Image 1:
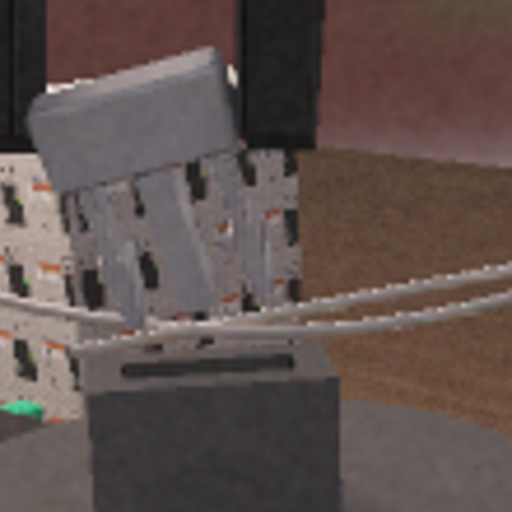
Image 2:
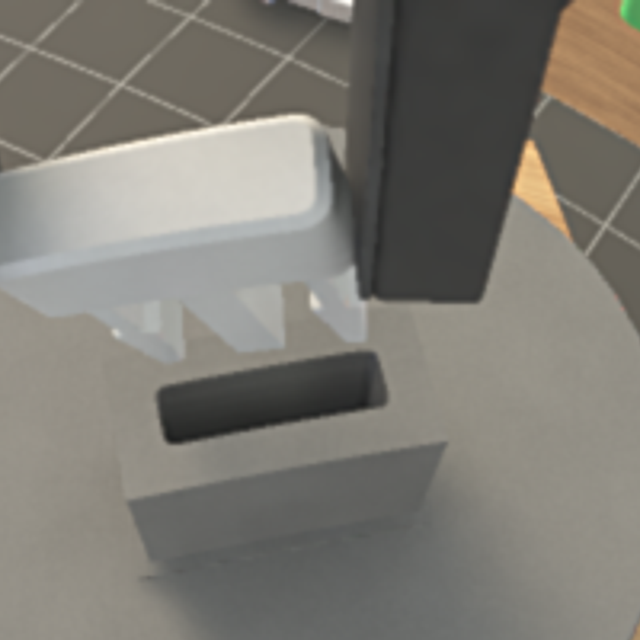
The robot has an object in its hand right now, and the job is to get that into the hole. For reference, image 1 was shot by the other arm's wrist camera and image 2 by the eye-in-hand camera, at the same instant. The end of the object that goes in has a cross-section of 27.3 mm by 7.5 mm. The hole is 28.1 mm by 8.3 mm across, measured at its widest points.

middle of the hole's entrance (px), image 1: (209, 366)
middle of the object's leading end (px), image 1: (203, 302)
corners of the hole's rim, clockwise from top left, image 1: (121, 364), (292, 353), (298, 368), (122, 379)
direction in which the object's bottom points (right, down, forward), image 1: [0.28, 0.83, 0.47]
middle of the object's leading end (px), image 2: (261, 320)
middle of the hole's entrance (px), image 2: (272, 395)
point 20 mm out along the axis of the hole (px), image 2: (273, 315)
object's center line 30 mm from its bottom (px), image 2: (174, 230)
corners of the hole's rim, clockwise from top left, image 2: (153, 387), (376, 347), (392, 406), (164, 447)
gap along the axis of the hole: 9.3 mm
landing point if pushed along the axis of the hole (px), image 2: (261, 357)
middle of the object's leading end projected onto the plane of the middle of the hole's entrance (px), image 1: (205, 356)
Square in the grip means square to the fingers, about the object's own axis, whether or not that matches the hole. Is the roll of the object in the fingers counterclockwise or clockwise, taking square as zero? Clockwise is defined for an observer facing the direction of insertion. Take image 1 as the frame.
counterclockwise
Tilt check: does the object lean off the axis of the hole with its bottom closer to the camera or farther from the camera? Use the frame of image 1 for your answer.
farther
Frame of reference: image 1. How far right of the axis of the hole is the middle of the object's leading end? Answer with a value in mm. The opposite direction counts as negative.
-0.5
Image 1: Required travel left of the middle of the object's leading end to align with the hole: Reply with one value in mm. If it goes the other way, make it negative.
-0.5
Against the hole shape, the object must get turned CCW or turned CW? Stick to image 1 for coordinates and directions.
CCW
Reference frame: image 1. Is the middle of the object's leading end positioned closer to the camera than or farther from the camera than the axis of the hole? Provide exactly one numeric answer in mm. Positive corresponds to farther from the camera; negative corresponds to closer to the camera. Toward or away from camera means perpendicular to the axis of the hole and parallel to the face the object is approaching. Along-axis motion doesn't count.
5.5
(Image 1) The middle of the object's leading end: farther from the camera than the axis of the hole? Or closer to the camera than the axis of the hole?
farther
